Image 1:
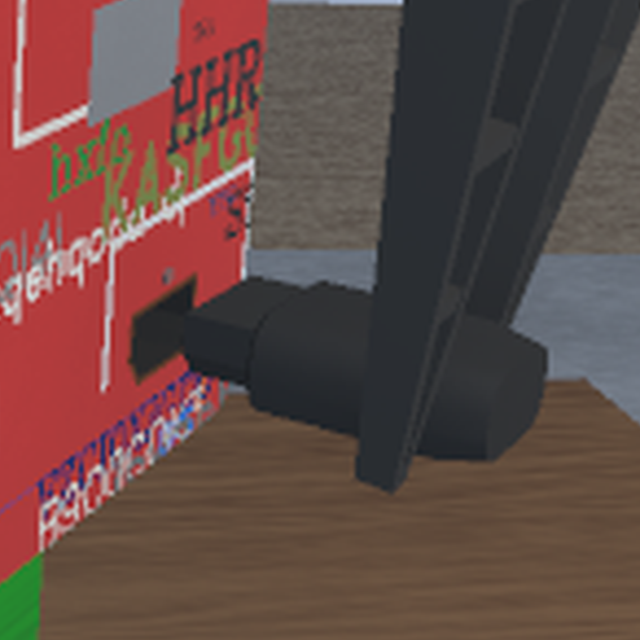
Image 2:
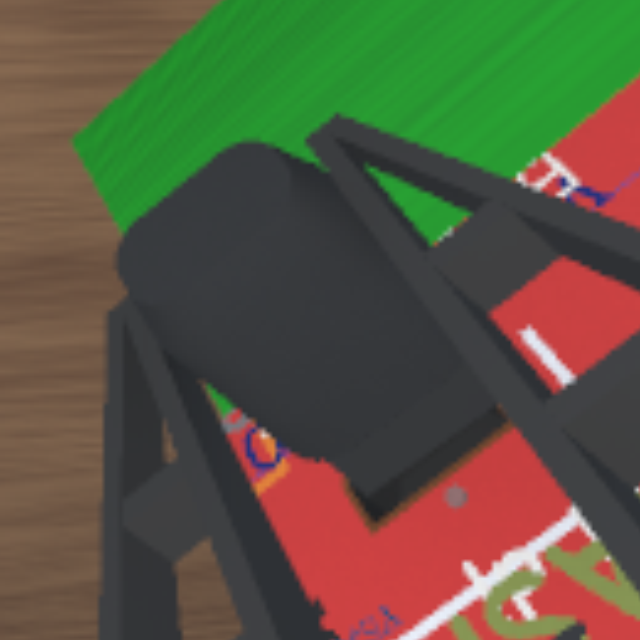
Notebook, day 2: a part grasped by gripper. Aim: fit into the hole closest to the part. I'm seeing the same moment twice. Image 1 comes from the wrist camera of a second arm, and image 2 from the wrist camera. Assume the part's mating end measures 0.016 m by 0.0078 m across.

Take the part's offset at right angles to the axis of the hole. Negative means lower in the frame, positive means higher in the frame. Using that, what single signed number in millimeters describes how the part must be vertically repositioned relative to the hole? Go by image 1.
-2.0 mm

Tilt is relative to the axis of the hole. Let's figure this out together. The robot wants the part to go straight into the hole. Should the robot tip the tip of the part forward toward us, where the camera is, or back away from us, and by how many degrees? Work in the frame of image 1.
Forward toward us, 3 degrees.

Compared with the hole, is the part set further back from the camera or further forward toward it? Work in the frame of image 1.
Further forward
